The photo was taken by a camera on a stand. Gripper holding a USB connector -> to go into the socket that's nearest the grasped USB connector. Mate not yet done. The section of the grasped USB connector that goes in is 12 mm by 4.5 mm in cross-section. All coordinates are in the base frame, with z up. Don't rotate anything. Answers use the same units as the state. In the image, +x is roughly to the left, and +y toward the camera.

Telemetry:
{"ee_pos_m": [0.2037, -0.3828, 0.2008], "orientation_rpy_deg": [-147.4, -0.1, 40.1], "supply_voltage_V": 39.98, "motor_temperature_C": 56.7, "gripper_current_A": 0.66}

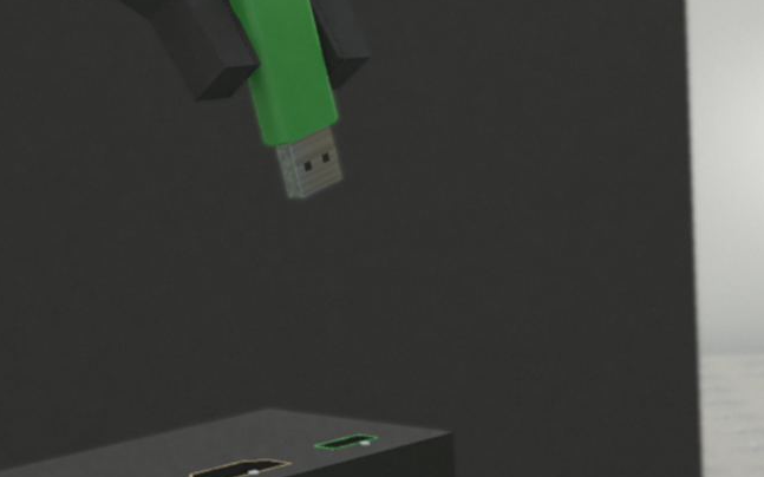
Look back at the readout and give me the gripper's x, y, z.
[0.2037, -0.3828, 0.2008]
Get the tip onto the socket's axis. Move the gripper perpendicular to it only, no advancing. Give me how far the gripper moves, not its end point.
[-0.0037, -0.0057, 0.0000]
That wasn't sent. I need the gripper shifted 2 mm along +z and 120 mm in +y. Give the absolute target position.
[0.2037, -0.2628, 0.2028]
